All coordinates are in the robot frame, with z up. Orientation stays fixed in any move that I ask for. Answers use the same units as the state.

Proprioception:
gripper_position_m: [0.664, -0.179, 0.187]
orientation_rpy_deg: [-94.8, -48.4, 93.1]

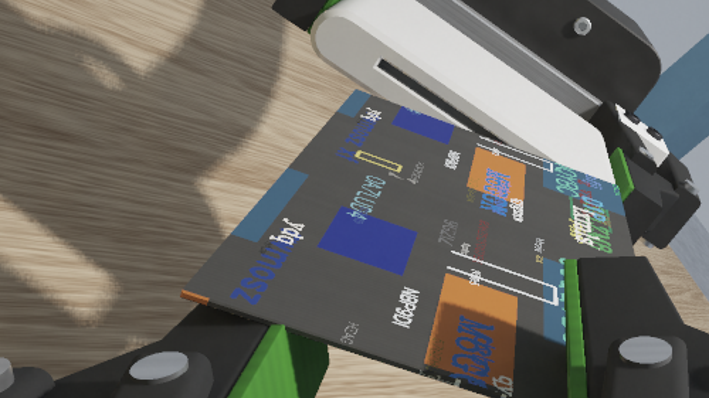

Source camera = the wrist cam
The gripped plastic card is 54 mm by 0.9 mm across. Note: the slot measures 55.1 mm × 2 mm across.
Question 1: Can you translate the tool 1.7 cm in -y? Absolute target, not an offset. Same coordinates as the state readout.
[0.664, -0.196, 0.187]
